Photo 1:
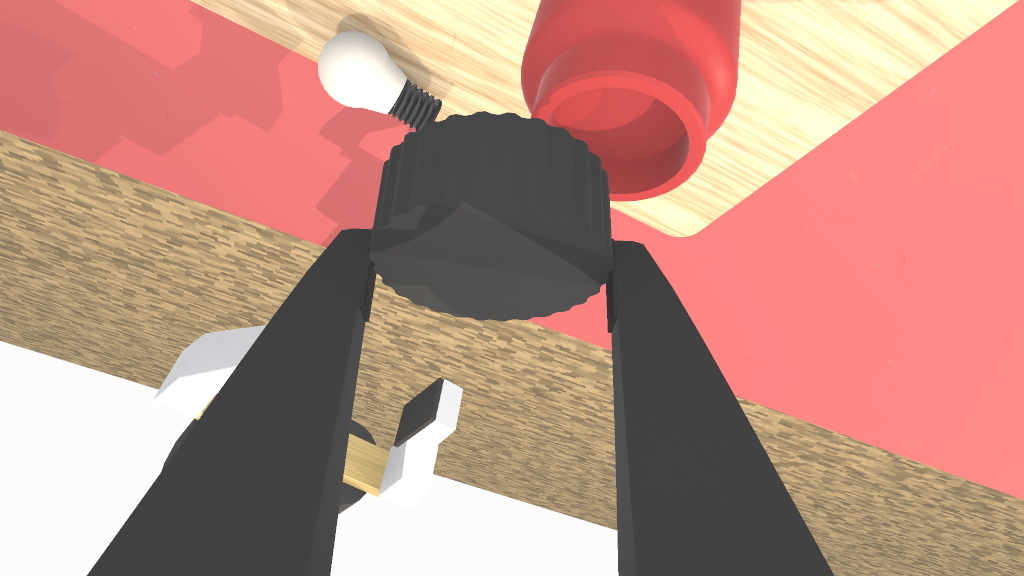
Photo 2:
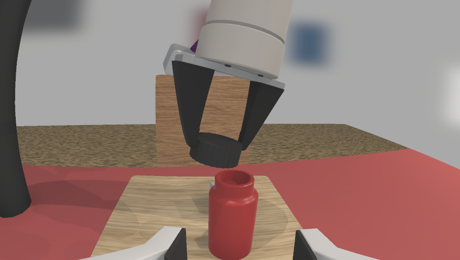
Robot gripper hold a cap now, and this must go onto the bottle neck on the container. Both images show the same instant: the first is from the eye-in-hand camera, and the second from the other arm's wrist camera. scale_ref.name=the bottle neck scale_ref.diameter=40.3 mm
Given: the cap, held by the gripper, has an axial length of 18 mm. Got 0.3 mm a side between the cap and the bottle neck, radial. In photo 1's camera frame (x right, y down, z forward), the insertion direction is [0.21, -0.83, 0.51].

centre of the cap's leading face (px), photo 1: [495, 192]
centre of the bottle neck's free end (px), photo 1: [614, 145]
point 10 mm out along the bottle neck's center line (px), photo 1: [608, 178]
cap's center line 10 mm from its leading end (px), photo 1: [493, 232]
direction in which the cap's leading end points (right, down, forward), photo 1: [0.03, -0.88, 0.48]
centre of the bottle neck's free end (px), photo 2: [234, 177]
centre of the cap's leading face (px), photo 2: [213, 158]
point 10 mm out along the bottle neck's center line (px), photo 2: [235, 168]
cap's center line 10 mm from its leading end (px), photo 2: [216, 148]
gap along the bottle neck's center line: 22.8 mm
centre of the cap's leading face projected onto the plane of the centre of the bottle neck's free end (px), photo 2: [213, 179]
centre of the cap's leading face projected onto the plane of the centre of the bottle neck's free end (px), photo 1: [518, 116]
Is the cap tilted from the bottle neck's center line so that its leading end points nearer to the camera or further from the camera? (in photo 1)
nearer
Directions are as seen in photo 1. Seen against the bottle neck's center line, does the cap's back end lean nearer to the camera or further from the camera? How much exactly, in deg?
2° further
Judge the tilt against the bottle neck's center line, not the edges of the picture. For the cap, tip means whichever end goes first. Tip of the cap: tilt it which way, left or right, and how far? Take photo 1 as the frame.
11° to the right
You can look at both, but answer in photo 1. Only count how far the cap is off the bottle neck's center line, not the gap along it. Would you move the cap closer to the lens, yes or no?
No
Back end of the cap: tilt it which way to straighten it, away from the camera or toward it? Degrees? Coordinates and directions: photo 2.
Toward the camera, 3°
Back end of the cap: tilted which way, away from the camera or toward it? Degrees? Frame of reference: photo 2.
Away from the camera, 3°
